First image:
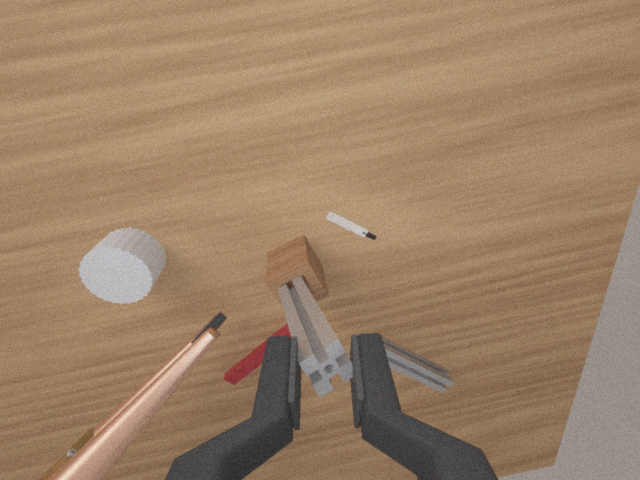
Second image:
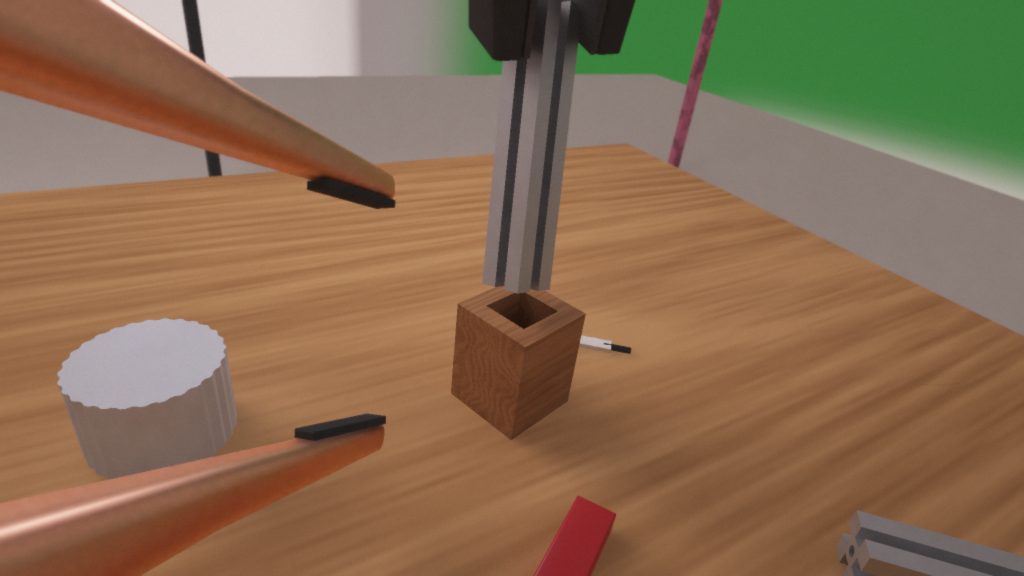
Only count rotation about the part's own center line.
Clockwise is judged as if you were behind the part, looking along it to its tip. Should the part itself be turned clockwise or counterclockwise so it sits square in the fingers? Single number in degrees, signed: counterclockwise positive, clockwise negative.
-26
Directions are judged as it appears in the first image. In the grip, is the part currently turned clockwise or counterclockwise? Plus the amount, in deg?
26° counterclockwise
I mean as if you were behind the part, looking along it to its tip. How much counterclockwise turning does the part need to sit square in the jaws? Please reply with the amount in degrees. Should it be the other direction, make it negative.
-26
